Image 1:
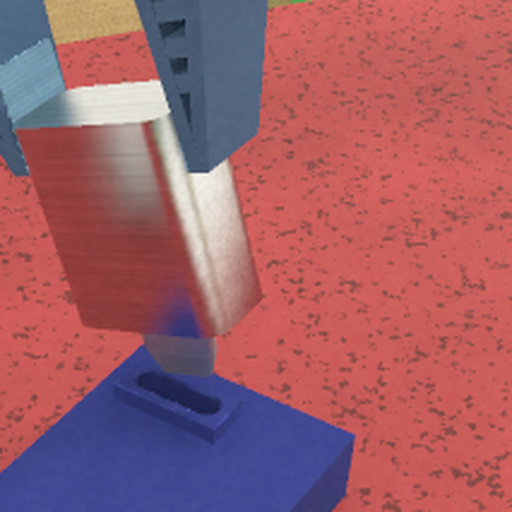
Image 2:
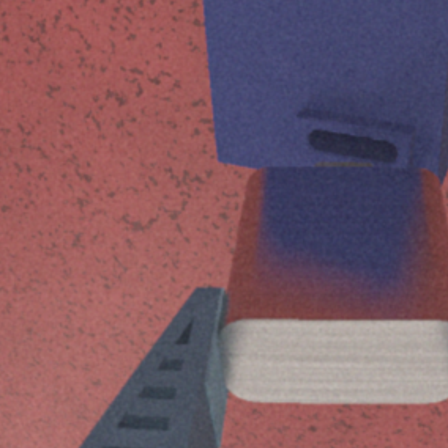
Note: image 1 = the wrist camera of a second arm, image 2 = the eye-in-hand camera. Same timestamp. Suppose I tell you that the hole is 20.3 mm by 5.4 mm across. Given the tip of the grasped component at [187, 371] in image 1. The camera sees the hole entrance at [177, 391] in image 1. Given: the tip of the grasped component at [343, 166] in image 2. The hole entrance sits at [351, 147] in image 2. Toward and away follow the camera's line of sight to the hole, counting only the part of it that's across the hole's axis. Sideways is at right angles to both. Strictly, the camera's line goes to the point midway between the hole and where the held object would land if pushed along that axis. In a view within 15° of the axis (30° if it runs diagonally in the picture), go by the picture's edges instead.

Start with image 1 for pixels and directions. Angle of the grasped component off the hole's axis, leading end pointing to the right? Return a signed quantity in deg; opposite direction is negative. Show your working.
Leading end at [187, 371]
50 mm back along its center line: [119, 136]
If it were straight, that would be at [191, 148]
The difference has a component of 73.2 px to the left
At about 5.6 px/mm, that's 73.2 / 5.6 = 13.1 mm
Its rear end leans asin(13.1 / 50) = 15° that way, so its leading end points to the right
Final answer: 15

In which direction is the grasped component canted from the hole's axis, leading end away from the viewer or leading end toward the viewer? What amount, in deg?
Toward, 11 degrees

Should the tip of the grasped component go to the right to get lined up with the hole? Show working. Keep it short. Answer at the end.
Leading end at [187, 371], hole at [177, 391]
Gap along the axis ≈ 3.6 mm
Pushed straight in, it lands at [187, 384]
Its miss has a component of 10.4 px to the right
Scale that way ≈ 4.74 px/mm
Offset = 10.4 / 4.74 = 2.2 mm
Final answer: No

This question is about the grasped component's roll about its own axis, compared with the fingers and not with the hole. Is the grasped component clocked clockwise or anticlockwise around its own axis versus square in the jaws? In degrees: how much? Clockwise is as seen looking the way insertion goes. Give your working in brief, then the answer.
Across its leading end, its midline runs from [164, 368] to [211, 374]
Square in the fingers, that would run from [164, 368] to [211, 374]
So it's rolled about 0°
Final answer: 0 degrees

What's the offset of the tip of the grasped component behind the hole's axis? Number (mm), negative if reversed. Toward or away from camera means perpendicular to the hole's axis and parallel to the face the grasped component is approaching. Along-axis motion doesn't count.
2.1

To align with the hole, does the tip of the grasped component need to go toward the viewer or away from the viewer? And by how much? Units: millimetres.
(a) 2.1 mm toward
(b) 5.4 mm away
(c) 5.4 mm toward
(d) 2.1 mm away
a
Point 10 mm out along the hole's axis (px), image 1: [177, 353]
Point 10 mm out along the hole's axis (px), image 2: [336, 171]
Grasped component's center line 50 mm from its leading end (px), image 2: [343, 336]
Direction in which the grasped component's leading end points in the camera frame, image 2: [0.01, -0.61, 0.79]
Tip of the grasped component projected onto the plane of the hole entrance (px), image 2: [348, 158]
